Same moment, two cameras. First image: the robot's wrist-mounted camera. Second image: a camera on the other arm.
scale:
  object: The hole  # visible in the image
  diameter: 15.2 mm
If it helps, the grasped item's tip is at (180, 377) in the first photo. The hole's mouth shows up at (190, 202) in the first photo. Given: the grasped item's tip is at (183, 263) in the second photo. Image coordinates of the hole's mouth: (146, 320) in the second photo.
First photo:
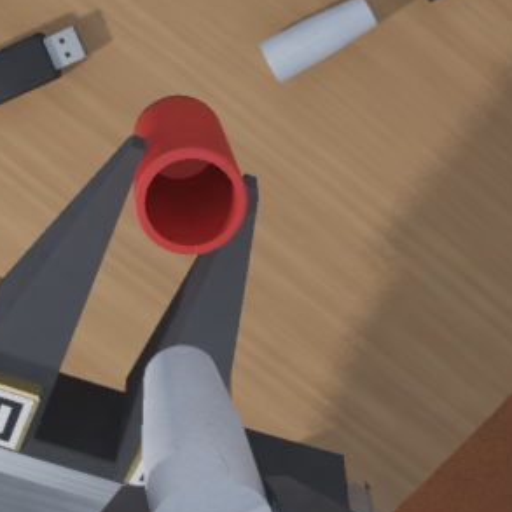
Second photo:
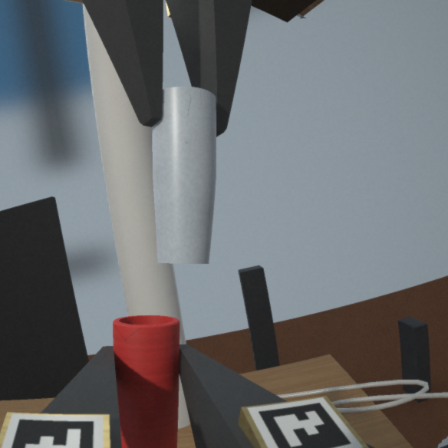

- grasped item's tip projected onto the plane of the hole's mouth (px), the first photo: (176, 331)
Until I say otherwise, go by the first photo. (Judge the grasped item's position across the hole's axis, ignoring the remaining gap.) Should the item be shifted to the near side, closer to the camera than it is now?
Yes
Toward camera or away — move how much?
22.9 mm toward the camera.
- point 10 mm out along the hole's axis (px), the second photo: (145, 284)
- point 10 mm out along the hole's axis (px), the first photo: (195, 223)
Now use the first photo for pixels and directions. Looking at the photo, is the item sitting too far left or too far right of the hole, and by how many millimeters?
Too far left, 5.5 mm
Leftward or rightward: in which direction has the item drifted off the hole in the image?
Leftward
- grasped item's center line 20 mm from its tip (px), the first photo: (194, 447)
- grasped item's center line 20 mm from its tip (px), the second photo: (184, 175)
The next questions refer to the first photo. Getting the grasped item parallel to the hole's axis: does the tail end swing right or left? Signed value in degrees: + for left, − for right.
3
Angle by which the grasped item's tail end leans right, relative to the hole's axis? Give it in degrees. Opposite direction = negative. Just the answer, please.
3
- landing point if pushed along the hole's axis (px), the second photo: (183, 335)
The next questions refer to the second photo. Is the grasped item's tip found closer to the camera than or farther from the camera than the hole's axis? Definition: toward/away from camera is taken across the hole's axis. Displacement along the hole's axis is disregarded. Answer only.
closer
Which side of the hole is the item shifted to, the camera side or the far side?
The camera side, 21.6 mm.
